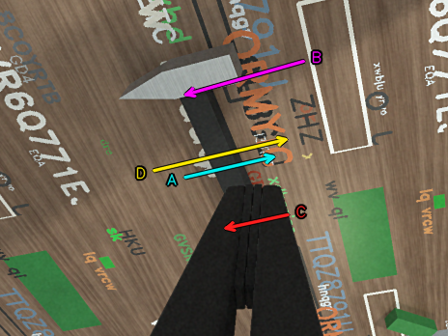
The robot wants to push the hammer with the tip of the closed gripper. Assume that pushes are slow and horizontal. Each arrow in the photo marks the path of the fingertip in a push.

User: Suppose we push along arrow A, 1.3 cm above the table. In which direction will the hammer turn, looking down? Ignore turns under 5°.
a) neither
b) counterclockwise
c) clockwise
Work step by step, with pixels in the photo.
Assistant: The push goes from (185, 177) to (273, 156).
In the photo, it goes mostly right.
The center of mass is at (196, 87).
The push's line passes below the center of mass.
Pushing right, below the center of mass, turns it counterclockwise.
Answer: b
